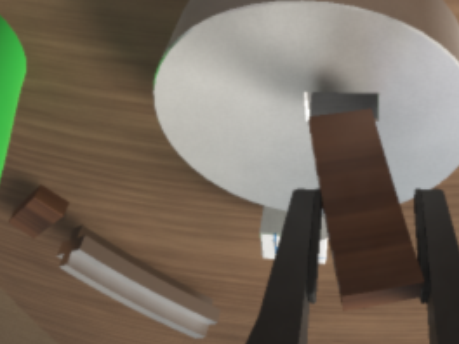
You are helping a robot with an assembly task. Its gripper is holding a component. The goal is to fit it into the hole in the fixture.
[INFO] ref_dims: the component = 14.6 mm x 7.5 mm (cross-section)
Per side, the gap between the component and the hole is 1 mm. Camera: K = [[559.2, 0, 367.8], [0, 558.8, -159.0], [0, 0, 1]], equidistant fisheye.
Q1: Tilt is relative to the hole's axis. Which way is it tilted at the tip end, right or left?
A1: left
